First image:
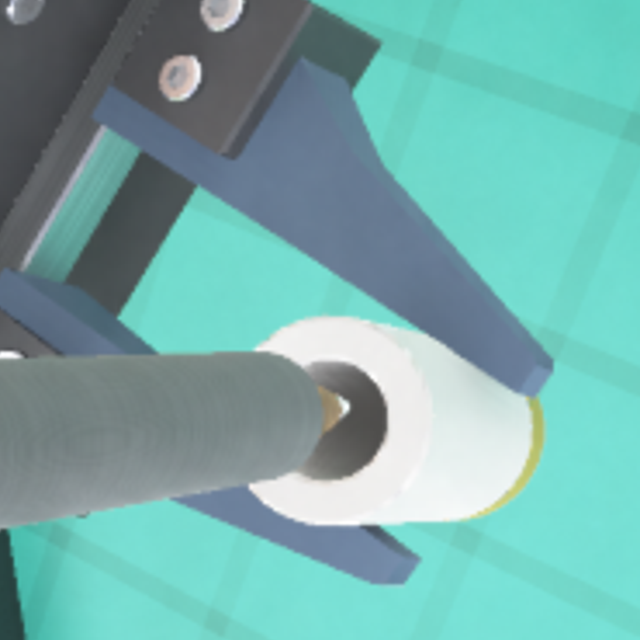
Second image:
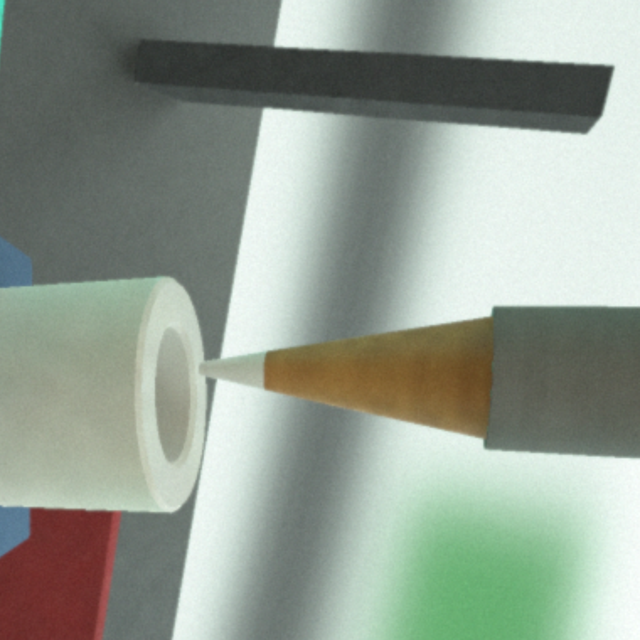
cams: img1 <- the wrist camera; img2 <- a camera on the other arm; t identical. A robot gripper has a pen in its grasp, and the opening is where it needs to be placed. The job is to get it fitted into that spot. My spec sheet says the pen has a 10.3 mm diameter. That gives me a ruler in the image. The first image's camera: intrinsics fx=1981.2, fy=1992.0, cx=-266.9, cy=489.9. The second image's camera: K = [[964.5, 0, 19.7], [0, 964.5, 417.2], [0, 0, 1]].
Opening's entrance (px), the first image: (325, 420)
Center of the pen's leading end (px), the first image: (343, 407)
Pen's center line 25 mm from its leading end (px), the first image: (240, 418)
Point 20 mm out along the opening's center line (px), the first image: (243, 412)
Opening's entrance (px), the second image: (177, 394)
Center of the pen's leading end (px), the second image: (200, 368)
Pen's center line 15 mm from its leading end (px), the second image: (401, 375)
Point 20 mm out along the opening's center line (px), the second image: (452, 390)
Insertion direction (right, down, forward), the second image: [-0.90, 0.00, 0.43]
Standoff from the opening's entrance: 1.6 mm
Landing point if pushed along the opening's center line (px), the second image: (181, 368)
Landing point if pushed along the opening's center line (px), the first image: (349, 407)

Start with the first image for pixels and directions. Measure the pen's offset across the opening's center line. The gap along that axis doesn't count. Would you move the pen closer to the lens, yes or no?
No

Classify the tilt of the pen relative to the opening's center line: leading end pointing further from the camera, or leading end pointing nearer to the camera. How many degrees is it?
Further, 0.6°

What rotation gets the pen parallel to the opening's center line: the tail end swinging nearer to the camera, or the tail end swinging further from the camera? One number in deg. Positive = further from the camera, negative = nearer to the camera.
0.6

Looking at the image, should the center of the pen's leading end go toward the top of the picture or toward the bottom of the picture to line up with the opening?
Down

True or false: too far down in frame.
False

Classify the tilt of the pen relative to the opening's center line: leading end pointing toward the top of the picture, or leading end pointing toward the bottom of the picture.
Up

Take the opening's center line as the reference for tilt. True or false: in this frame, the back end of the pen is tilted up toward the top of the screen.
False
